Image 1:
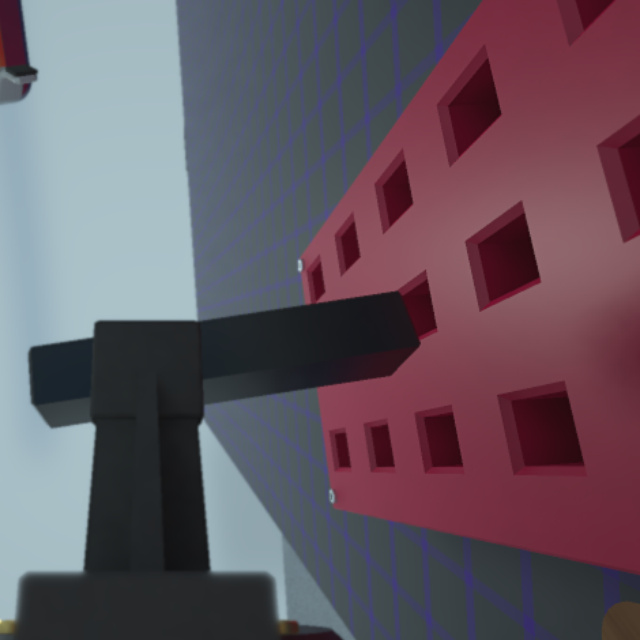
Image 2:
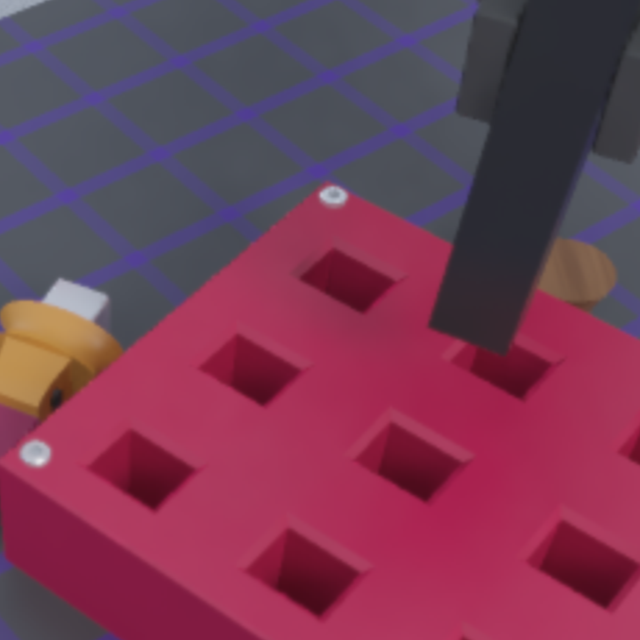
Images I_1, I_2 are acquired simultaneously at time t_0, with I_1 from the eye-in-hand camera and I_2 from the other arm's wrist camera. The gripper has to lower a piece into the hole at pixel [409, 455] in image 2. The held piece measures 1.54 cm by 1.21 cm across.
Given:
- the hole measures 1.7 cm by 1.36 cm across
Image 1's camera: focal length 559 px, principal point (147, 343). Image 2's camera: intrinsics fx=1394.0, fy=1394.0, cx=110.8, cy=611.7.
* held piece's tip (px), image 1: (398, 334)
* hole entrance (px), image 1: (499, 259)
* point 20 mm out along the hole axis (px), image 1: (404, 266)
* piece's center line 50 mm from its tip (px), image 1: (155, 371)
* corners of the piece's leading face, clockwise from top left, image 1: (402, 295), (420, 343), (394, 370), (379, 326)
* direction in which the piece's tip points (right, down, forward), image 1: [0.99, -0.15, 0.02]
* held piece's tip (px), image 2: (474, 327)
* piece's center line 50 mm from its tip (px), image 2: (560, 83)
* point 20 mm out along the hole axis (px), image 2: (429, 383)
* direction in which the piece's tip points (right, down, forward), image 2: [-0.07, 0.62, 0.78]
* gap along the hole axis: 24 mm
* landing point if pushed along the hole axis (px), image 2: (448, 414)
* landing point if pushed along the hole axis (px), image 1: (514, 326)
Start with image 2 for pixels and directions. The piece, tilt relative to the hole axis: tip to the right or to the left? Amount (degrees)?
left, 2.1°
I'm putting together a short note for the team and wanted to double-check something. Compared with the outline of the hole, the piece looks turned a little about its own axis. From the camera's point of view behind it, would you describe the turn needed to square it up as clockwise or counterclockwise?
Clockwise
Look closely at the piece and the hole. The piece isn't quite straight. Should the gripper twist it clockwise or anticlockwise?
clockwise
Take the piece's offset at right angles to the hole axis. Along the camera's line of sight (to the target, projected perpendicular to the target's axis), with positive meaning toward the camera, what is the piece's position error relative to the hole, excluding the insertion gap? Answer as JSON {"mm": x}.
{"mm": -13}
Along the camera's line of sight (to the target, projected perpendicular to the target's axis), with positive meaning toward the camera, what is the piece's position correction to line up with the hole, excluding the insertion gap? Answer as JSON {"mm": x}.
{"mm": 13}
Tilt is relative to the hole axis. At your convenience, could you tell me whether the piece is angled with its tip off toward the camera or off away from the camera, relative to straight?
Toward
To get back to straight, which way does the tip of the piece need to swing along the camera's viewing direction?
Away from the camera
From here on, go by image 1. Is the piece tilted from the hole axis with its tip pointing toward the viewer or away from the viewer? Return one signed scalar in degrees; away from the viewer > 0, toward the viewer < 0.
+0.8
